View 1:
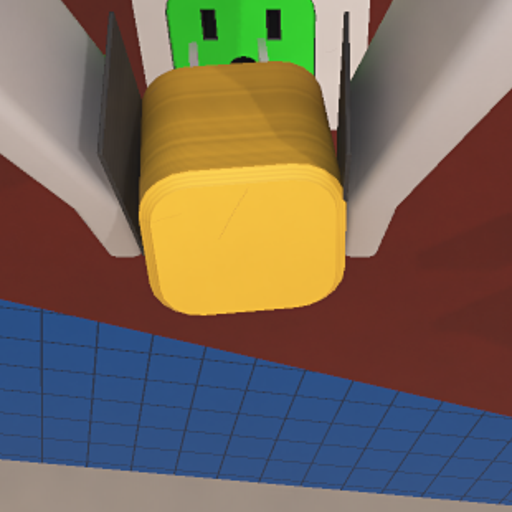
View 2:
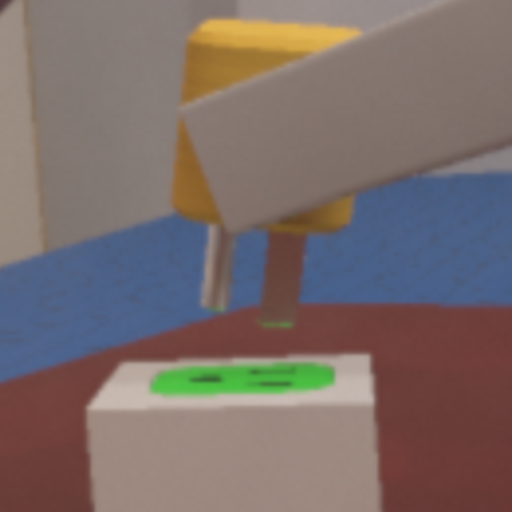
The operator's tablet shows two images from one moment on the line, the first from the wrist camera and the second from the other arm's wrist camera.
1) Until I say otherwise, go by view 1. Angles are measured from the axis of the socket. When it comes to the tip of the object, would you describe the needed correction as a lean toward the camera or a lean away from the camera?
Toward
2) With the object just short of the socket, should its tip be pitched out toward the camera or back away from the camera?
Out toward the camera
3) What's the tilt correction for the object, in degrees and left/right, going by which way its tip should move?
5.2° right
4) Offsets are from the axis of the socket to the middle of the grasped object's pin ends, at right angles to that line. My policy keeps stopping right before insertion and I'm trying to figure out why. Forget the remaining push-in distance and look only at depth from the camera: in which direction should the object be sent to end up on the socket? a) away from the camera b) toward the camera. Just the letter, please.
a
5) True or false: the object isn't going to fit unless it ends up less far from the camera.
False
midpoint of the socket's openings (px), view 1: [242, 45]
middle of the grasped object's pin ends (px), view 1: [229, 77]
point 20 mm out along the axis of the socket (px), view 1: [238, 116]
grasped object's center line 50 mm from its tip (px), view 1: [246, 250]
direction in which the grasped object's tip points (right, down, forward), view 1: [-0.11, -0.67, 0.73]
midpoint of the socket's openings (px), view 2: [240, 378]
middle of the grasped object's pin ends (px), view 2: [248, 312]
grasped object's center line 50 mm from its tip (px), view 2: [280, 32]
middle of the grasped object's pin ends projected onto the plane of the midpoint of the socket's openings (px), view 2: [253, 376]
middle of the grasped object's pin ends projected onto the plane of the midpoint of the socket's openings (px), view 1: [232, 37]
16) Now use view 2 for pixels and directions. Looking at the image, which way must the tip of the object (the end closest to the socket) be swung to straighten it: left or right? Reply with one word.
right
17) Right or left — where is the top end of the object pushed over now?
It is pushed over to the right.
